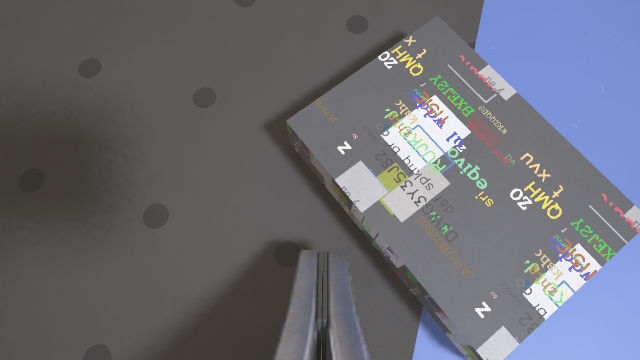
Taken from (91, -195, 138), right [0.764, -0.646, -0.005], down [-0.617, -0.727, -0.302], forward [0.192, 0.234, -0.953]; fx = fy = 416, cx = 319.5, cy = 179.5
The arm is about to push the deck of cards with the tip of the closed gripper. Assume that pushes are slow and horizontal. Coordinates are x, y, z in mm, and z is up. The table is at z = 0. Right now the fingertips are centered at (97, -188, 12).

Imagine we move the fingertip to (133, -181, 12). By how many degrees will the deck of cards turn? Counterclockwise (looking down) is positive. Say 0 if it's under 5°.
-14

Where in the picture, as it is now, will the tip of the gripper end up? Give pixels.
(394, 187)

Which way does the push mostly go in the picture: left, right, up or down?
up

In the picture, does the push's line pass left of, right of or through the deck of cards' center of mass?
Left of it

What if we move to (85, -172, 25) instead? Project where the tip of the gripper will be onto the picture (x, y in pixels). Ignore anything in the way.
(250, 256)
